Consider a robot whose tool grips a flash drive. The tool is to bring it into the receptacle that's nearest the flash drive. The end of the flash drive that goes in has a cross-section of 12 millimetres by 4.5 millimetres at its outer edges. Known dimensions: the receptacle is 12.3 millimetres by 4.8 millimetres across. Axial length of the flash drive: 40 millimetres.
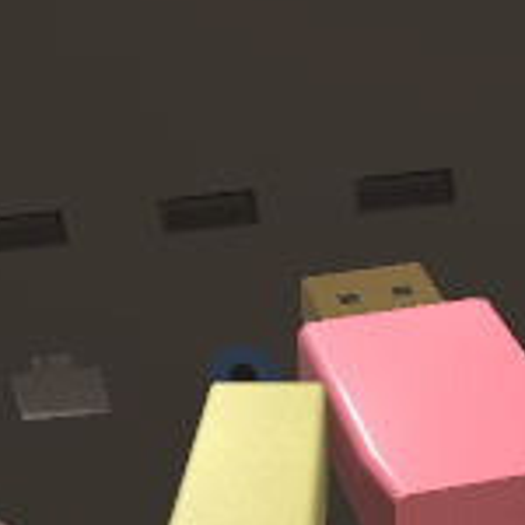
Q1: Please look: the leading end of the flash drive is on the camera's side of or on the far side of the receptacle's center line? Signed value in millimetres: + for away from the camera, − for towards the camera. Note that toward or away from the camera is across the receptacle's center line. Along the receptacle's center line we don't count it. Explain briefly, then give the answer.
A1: Leading end at (360, 289), receptacle at (404, 191)
Gap along the axis ≈ 40.1 mm
Pushed straight in, it lands at (386, 134)
Its miss has a component of 53.8 px towards the camera
Scale that way ≈ 7.64 px/mm
Offset = 53.8 / 7.64 = 7.0 mm
Answer: -7.0

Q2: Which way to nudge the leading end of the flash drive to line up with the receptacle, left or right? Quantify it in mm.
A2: right, 3.1 mm

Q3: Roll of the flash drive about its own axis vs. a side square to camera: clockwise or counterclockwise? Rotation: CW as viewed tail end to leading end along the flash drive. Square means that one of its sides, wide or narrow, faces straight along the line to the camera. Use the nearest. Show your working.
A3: Across its leading end, its midline runs from (300, 297) to (418, 281)
Square to the camera, that would run from (307, 320) to (413, 258)
So it's rolled about 25° clockwise
Answer: clockwise

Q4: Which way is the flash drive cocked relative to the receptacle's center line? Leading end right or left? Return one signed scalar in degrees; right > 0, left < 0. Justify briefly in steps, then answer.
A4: Leading end at (360, 289)
30 mm back along its center line: (453, 449)
If it were straight, that would be at (332, 456)
The difference has a component of 119.9 px right
At about 12.02 px/mm, that's 119.9 / 12.02 = 10.0 mm
Its tail end leans asin(10.0 / 30) = 19° that way, so its leading end points left
Answer: -19

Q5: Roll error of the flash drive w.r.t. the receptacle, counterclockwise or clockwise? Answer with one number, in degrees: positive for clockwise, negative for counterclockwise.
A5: 8

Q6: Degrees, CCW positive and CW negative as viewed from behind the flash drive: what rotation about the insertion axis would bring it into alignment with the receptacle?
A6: 8°

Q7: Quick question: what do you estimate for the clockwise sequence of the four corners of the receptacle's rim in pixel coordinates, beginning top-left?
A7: (351, 178), (452, 167), (457, 203), (357, 214)

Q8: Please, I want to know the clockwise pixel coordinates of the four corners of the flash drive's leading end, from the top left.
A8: (300, 277), (418, 260), (418, 300), (301, 318)

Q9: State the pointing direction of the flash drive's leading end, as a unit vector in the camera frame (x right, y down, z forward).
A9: [-0.28, -0.43, 0.86]
